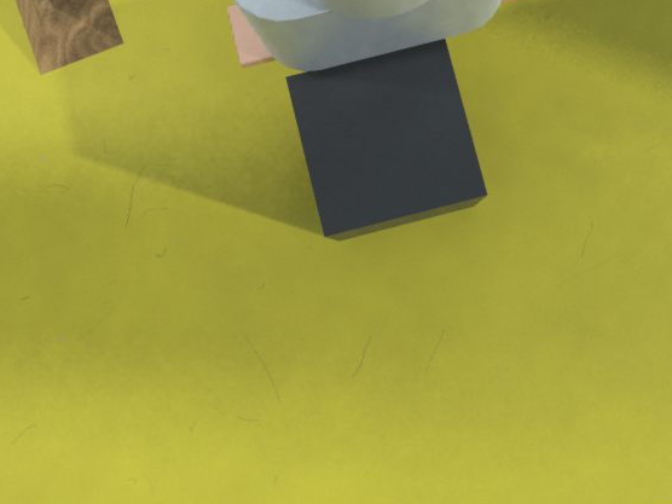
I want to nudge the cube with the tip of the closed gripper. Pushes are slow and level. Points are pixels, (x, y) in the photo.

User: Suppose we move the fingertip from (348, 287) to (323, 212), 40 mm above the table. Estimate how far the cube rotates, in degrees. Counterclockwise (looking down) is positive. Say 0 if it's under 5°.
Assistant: -12
